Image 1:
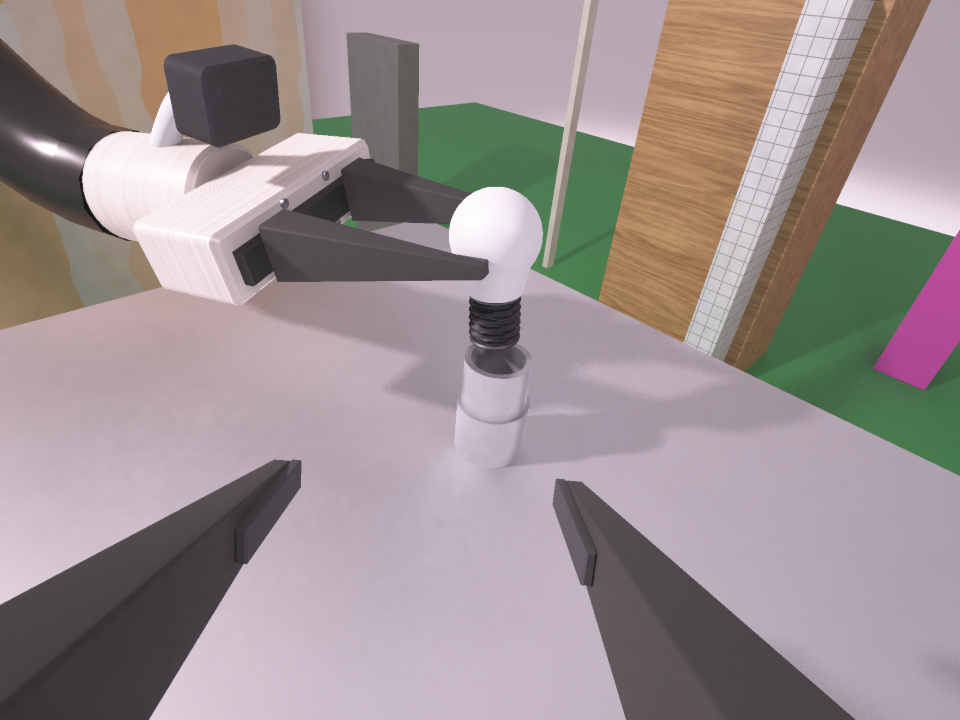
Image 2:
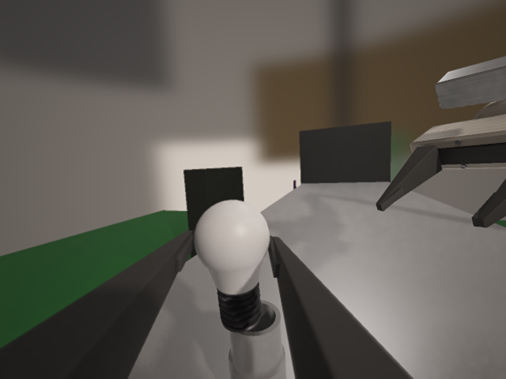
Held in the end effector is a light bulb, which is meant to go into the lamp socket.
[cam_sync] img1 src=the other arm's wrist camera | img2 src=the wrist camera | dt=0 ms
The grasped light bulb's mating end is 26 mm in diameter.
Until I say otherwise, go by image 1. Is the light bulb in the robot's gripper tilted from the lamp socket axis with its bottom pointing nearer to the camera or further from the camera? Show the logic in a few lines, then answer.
Bottom at (494, 338)
50 mm back along its center line: (495, 243)
If it were straight, that would be at (504, 246)
The difference has a component of 2.8 px further from the camera
At about 0.89 px/mm, that's 2.8 / 0.89 = 3.1 mm
Its back end leans asin(3.1 / 50) = 4° that way, so its bottom points nearer to the camera
So: Nearer
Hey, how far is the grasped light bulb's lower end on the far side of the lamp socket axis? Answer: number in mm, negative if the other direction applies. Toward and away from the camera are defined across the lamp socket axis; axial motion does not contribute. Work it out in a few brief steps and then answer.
Image 1: bottom at (494, 338), lamp socket at (498, 357)
Image 2: bottom at (241, 316), lamp socket at (254, 315)
Let g be the gap along the axis, d the offset away from image 1's camera, and s the offset to the right in image 1
s ≈ -3.2 mm
In image 1 it looks 9.3 mm out along the axis: 0.82 g + 0.57 d = 9.3
In image 2 it looks -8.2 mm across the axis (right is positive): -0.96 d - 0.3 s = -8.2
Solving: g = 4.7 mm, d = 9.5 mm
So: 9.5
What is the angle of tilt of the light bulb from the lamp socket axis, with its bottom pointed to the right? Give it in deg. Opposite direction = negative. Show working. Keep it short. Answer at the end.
Bottom at (494, 338)
50 mm back along its center line: (495, 243)
If it were straight, that would be at (504, 246)
The difference has a component of 9.5 px to the left
At about 2.21 px/mm, that's 9.5 / 2.21 = 4.3 mm
Its back end leans asin(4.3 / 50) = 5° that way, so its bottom points to the right
So: 5
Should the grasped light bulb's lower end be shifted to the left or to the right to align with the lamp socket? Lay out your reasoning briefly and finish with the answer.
Bottom at (494, 338), lamp socket at (498, 357)
Gap along the axis ≈ 4.6 mm
Pushed straight in, it lands at (493, 346)
Its miss has a component of 6.5 px to the left
Scale that way ≈ 1.99 px/mm
Offset = 6.5 / 1.99 = 3.3 mm
So: Right
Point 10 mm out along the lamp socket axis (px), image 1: (500, 341)
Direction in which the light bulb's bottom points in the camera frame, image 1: [0.00, 0.85, 0.52]
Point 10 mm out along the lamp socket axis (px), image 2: (253, 301)
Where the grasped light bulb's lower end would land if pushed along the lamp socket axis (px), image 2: (242, 323)
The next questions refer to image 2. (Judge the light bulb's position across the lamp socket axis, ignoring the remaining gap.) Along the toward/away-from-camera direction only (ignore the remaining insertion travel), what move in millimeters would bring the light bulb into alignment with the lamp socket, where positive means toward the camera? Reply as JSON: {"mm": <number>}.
{"mm": -5.7}
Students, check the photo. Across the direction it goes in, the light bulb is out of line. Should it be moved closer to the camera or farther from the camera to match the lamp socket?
Farther
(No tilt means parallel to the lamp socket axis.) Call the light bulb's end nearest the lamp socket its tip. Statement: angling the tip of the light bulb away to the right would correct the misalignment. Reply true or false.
false
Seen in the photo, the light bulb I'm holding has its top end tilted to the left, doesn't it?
Yes
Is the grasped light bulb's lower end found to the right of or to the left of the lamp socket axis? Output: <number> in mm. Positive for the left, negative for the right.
8.4
